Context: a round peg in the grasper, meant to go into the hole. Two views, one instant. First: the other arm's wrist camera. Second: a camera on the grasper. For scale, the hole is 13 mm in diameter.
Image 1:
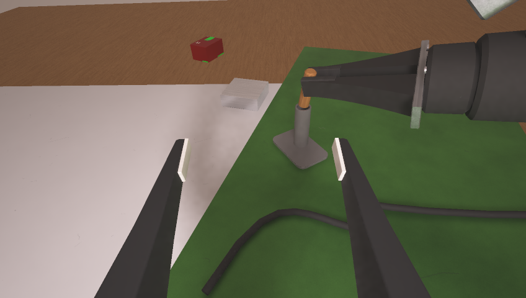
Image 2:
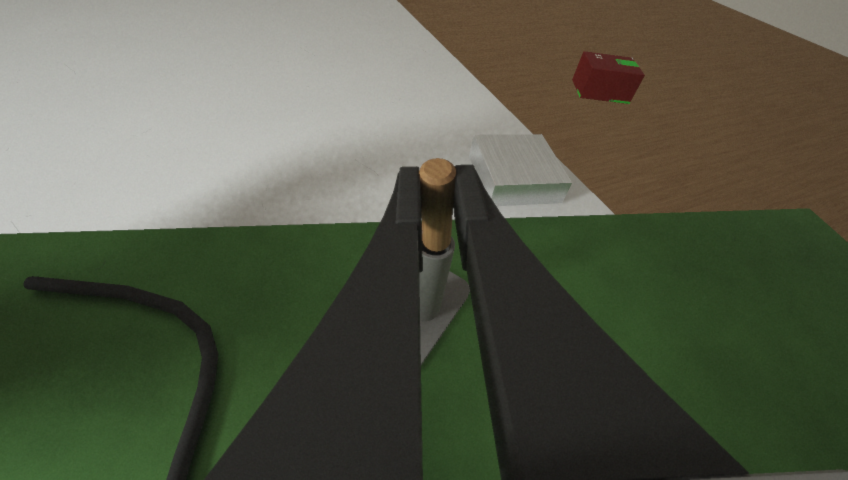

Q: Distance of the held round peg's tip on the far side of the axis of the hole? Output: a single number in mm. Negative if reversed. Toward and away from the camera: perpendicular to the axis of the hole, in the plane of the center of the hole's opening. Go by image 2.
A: +0.2

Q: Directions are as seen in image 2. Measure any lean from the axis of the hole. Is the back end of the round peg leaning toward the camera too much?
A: Yes

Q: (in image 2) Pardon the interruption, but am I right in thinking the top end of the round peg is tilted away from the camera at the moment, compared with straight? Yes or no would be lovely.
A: No

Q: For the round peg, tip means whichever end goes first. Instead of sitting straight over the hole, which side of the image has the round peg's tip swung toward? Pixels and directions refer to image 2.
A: Right
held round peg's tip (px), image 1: [303, 105]
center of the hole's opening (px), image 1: [303, 106]
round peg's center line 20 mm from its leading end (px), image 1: [306, 90]
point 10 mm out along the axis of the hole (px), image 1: [303, 98]
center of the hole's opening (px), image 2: [434, 242]
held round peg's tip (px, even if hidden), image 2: [436, 240]
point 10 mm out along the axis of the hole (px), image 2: [437, 226]
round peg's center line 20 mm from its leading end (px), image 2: [437, 212]
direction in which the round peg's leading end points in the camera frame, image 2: [0.00, 0.53, 0.85]
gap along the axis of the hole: 1.0 mm
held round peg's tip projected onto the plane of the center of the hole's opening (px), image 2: [436, 242]
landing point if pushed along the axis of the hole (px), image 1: [303, 106]
